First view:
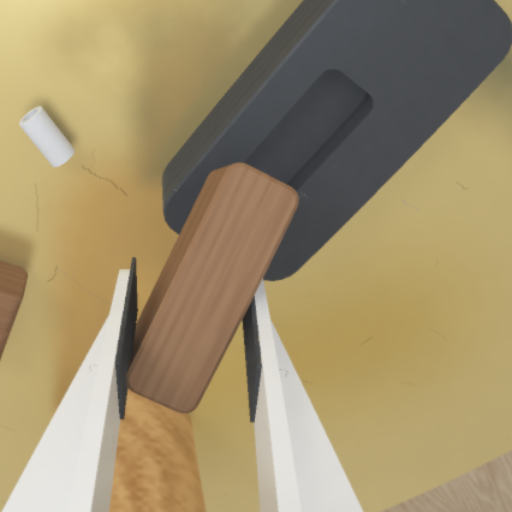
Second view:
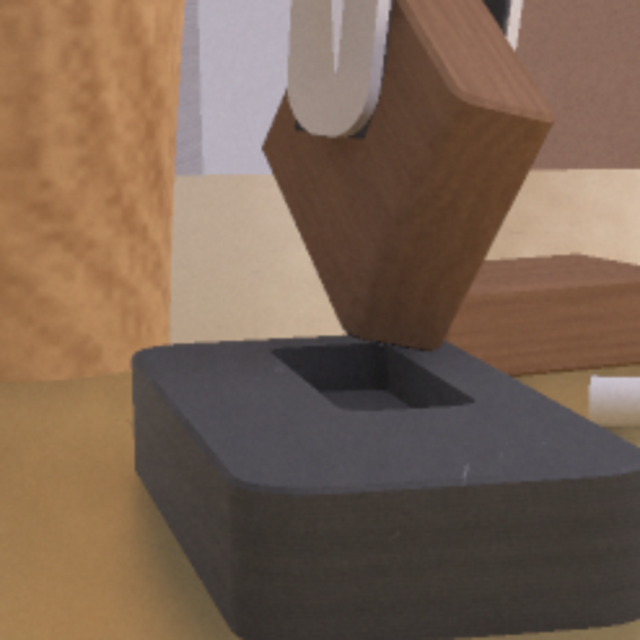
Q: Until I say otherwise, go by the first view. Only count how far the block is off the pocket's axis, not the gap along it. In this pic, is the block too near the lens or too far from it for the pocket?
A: Too far
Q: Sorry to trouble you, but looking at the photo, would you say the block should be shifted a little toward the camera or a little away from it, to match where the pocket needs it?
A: toward
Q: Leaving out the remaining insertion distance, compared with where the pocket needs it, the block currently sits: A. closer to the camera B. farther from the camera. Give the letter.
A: B
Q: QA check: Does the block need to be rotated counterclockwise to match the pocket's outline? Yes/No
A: No
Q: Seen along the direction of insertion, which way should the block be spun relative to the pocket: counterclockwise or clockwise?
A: It should be spun clockwise.
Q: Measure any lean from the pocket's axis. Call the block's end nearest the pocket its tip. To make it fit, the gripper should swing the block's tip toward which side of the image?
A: Right
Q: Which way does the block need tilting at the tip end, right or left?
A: Right
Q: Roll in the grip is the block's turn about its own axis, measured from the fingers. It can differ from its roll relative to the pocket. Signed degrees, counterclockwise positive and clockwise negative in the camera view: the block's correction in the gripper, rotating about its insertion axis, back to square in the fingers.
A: 24.7°
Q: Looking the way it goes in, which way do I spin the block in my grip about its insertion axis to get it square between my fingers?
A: Counterclockwise
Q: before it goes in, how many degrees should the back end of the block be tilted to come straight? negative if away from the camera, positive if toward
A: -31.2°
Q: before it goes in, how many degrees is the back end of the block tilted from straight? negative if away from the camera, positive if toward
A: +31.2°
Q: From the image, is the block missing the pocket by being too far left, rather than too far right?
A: Yes
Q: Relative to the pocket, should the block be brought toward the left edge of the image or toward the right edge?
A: It should be brought toward the right edge.
